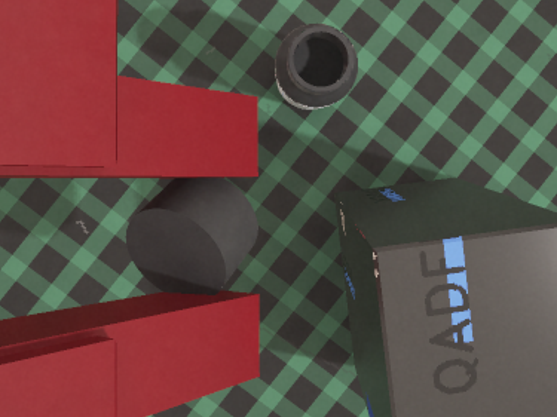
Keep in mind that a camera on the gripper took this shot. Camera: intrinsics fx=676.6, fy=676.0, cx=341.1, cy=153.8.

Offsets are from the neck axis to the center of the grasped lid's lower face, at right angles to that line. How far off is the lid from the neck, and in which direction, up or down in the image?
26.5 mm down
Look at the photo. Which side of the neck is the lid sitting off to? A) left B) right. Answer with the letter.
A
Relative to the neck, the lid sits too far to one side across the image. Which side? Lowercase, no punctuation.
left
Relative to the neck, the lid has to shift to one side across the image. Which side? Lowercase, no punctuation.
right
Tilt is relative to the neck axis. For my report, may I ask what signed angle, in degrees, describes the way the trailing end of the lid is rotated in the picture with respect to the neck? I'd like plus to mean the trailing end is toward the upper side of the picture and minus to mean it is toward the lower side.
-25.4°
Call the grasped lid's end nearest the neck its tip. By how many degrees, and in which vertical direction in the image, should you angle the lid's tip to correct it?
25.4° down
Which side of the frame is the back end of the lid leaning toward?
Left
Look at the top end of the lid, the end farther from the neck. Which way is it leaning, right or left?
Left
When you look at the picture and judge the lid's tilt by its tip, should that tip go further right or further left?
The tip should go further left.
